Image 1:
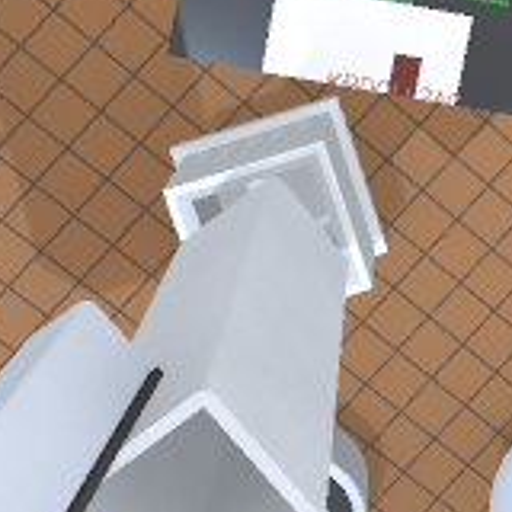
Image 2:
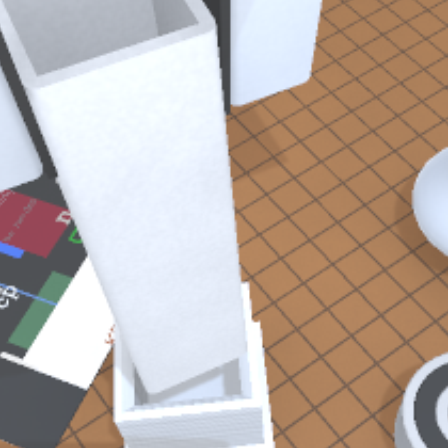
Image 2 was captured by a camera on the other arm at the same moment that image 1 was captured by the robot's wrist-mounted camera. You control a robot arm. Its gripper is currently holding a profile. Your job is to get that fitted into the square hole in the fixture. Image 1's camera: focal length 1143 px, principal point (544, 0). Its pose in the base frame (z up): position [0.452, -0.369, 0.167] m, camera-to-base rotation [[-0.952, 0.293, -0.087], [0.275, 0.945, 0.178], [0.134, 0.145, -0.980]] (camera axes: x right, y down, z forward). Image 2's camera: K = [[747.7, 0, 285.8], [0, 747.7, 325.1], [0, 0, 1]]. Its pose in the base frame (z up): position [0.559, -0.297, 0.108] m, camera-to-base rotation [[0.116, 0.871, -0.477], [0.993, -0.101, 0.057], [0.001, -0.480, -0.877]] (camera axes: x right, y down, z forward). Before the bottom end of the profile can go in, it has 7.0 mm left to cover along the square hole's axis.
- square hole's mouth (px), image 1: (269, 241)
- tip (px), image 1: (264, 255)
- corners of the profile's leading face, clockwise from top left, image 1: (175, 246), (275, 172), (352, 264), (253, 338)
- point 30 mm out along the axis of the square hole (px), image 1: (247, 315)
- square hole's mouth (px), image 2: (184, 347)
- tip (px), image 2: (179, 330)
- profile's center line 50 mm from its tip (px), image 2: (130, 145)
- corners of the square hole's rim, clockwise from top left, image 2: (130, 307), (232, 297), (241, 389), (132, 401)
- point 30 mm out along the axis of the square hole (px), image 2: (162, 262)
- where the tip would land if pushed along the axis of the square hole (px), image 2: (183, 347)
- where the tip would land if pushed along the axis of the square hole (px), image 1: (269, 240)
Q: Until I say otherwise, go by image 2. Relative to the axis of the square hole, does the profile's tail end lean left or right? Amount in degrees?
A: 0°
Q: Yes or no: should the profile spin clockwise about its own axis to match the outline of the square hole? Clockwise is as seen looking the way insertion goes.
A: yes
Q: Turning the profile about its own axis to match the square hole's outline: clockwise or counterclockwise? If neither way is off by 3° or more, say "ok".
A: clockwise
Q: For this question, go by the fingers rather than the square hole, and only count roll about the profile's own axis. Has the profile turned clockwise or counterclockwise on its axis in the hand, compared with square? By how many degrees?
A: 0°
